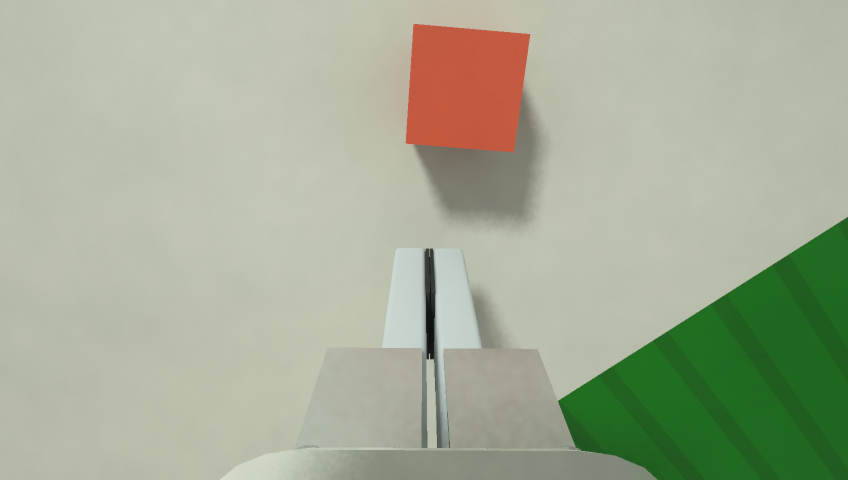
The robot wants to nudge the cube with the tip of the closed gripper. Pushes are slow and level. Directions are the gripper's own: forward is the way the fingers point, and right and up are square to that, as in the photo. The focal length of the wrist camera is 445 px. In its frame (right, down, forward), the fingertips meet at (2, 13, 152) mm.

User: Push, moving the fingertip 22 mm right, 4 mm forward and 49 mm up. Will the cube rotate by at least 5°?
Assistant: Yes
